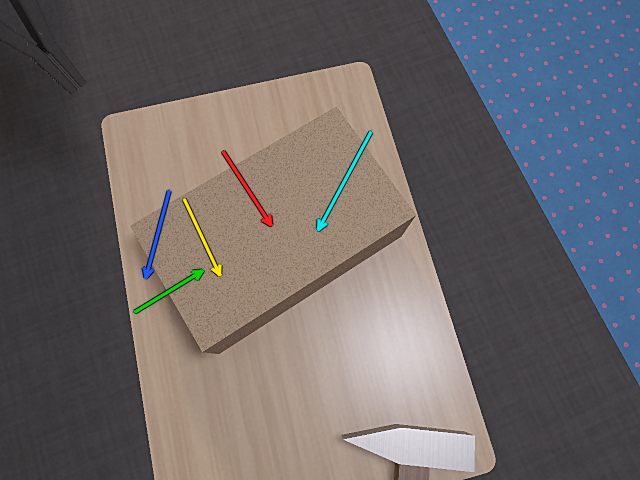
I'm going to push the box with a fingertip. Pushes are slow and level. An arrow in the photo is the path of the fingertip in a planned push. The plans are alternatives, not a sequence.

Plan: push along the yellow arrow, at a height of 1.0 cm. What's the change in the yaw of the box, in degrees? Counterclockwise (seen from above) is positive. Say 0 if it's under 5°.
28

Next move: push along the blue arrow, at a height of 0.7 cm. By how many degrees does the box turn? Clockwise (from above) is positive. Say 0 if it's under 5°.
-12
